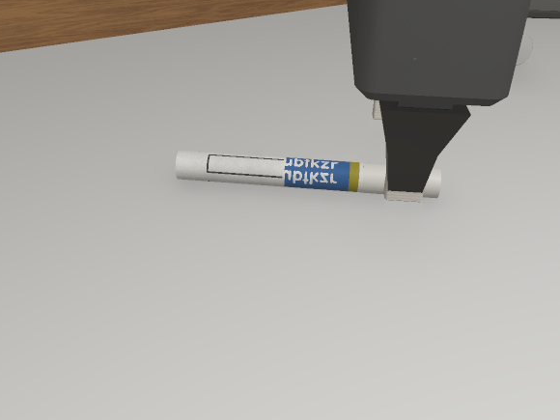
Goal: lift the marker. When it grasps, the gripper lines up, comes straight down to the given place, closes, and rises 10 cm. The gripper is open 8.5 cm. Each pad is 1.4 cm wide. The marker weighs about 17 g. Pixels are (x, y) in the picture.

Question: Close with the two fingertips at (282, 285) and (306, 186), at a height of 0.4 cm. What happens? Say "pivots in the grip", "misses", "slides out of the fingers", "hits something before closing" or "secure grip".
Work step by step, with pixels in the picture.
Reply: Way in: a finger hits the marker at (293, 160).
Answer: hits something before closing
